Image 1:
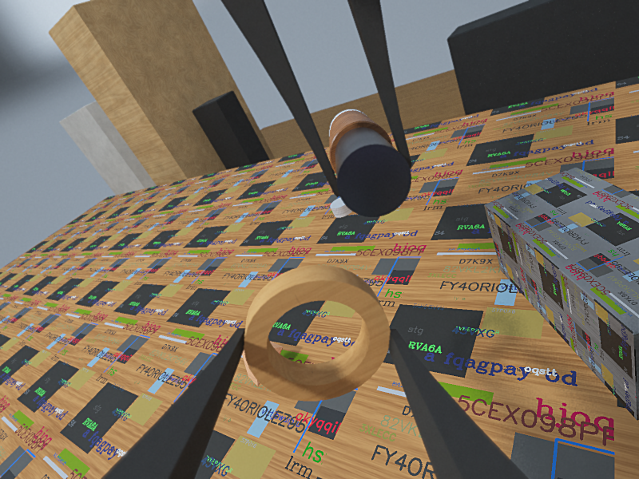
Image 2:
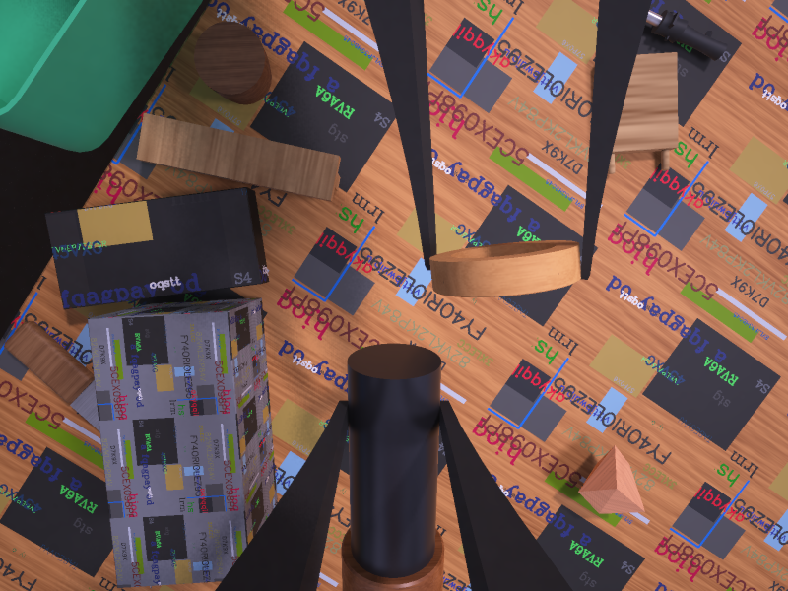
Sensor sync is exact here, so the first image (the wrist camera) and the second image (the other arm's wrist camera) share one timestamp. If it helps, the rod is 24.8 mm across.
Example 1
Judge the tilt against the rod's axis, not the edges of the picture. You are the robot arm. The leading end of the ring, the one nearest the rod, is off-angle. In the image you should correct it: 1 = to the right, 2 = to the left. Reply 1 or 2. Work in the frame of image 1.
1
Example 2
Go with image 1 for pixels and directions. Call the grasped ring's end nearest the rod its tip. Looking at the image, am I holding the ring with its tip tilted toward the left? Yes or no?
Yes
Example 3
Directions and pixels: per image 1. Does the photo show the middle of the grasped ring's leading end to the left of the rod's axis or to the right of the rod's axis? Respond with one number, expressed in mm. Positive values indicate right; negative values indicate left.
-24
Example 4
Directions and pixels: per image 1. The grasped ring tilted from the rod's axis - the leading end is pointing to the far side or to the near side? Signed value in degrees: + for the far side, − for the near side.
-2
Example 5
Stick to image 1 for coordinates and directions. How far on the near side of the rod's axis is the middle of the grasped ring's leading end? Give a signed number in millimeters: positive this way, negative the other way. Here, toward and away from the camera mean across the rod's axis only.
-46
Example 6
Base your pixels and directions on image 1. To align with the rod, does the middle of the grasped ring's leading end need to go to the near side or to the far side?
near side
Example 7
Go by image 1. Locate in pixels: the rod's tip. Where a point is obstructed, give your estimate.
(374, 182)
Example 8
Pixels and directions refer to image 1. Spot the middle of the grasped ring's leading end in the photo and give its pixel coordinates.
(314, 325)
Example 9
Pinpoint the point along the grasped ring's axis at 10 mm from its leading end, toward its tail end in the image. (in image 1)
(318, 343)
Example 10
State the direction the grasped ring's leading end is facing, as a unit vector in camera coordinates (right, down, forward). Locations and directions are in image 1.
[-0.12, -0.38, 0.91]
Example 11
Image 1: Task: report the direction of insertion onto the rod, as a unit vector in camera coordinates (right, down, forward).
[0.03, -0.36, 0.93]
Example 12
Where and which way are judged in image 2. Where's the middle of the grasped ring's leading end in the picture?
(504, 282)
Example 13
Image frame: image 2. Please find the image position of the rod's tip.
(394, 359)
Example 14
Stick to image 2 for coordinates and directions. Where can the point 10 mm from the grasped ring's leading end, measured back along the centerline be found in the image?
(502, 252)
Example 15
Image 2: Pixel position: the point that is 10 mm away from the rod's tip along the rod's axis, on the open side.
(394, 323)
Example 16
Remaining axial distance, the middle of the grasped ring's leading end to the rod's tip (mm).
13 mm
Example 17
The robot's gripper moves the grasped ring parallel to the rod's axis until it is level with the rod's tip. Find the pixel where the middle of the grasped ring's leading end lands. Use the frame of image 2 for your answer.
(502, 318)
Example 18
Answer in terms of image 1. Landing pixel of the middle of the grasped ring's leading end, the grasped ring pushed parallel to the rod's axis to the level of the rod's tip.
(316, 306)
